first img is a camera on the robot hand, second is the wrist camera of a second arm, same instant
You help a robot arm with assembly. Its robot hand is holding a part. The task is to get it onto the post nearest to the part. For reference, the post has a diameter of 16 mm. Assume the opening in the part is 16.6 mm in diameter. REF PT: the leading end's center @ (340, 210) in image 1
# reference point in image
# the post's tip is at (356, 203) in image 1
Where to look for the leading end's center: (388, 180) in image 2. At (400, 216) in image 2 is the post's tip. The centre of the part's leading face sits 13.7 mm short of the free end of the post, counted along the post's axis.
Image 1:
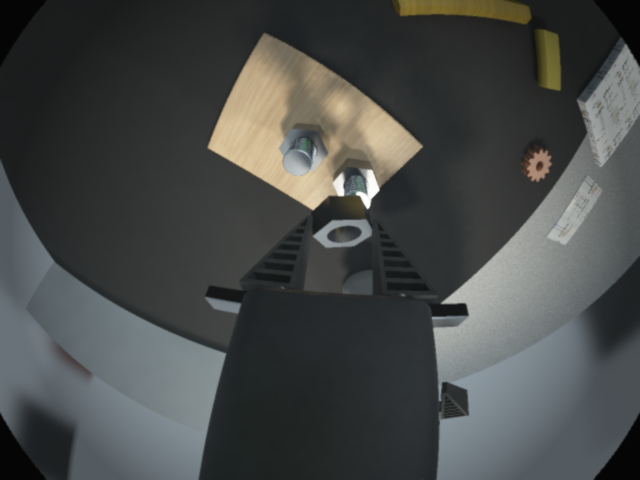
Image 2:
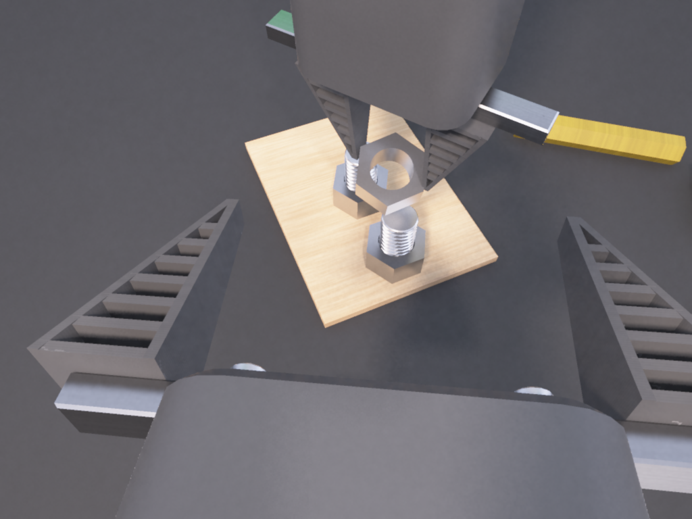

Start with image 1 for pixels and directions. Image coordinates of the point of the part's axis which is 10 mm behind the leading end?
(343, 228)

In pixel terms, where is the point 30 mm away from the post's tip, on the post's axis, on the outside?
(357, 240)

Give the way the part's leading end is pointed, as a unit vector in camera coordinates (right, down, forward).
[-0.09, -0.88, 0.46]

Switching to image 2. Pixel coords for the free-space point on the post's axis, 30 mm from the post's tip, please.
(407, 168)

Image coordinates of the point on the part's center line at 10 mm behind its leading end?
(390, 172)

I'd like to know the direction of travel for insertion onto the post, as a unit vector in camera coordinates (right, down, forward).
[0.00, 0.52, 0.85]

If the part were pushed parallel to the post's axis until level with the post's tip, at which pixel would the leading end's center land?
(386, 201)

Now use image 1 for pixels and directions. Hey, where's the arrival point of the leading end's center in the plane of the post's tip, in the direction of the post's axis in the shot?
(341, 196)

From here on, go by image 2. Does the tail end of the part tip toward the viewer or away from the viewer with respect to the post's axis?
Toward

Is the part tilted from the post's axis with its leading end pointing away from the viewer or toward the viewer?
Away

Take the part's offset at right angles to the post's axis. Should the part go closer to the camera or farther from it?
Closer

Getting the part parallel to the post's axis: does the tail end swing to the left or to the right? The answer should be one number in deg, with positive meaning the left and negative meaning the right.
3

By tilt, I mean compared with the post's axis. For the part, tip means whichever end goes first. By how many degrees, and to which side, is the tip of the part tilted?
3° to the left

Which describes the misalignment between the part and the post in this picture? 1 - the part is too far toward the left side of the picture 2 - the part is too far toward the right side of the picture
1

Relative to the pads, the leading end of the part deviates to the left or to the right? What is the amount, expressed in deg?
Left, 11°
